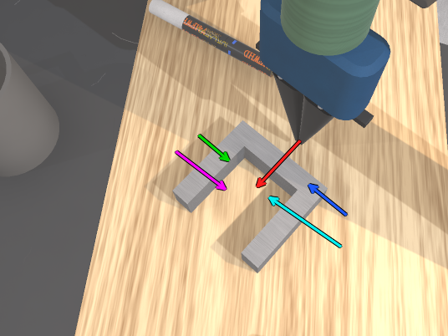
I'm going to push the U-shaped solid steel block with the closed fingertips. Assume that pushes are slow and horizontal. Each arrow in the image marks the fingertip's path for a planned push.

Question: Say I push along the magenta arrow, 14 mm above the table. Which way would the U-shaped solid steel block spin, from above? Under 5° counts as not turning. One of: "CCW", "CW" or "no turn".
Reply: CCW
